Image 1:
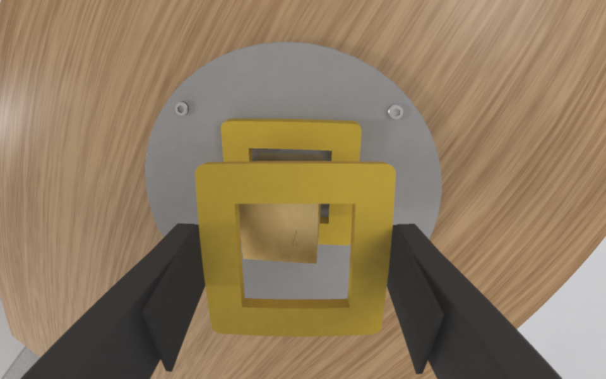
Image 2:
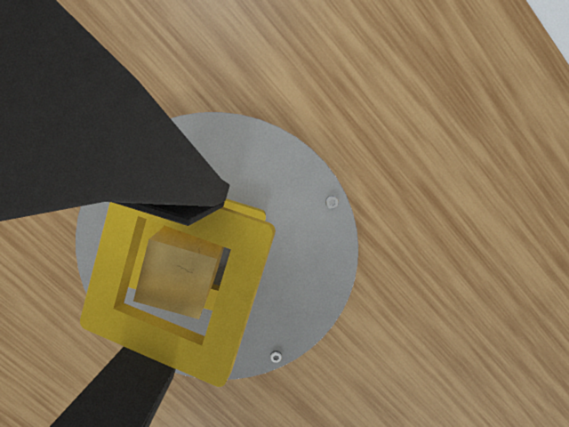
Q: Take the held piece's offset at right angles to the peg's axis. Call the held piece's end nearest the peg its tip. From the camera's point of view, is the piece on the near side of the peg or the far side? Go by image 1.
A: The far side.
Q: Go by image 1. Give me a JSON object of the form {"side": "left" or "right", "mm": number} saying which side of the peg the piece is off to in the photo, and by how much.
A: {"side": "right", "mm": 6.9}
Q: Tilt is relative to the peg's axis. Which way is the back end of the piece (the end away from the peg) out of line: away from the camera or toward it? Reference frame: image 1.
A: Toward it
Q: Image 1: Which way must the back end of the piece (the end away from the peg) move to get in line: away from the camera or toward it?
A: Away from the camera
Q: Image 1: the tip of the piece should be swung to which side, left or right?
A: right
